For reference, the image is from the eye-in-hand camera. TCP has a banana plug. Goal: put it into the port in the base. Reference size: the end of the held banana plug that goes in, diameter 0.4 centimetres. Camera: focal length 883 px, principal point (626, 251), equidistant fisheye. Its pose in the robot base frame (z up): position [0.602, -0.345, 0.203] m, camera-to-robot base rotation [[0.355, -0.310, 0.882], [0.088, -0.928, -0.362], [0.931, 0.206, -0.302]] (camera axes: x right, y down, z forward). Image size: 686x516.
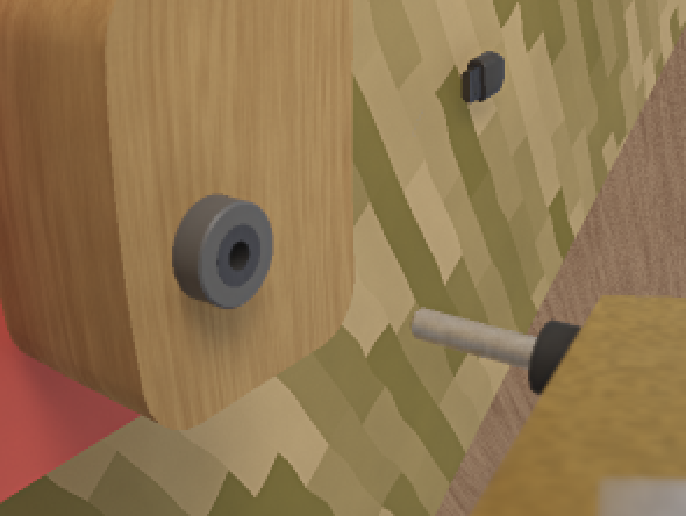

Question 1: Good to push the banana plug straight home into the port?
No. Shift the banana plug 1.8 mm up in the image and 1.9 mm away from the camera. Then push it straight in.
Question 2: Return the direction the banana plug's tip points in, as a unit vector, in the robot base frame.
[0.00, -0.01, -1.00]
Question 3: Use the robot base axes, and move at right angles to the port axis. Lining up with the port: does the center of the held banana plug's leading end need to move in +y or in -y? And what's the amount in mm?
+y, 0.6 mm
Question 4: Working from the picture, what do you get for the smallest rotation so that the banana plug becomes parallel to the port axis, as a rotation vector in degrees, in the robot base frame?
[1, 0, 0]
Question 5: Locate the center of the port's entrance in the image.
(239, 255)
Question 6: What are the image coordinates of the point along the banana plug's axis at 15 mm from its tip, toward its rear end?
(522, 351)
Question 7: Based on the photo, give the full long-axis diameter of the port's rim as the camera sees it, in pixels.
31 px
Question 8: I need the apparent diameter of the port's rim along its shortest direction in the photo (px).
20 px
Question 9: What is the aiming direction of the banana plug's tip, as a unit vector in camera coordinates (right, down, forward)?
[-0.93, -0.20, 0.31]
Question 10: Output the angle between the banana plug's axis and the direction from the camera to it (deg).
60 degrees
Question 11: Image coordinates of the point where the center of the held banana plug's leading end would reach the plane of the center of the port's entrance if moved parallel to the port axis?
(227, 265)
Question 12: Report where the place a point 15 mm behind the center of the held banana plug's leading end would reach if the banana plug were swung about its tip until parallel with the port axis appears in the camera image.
(522, 352)
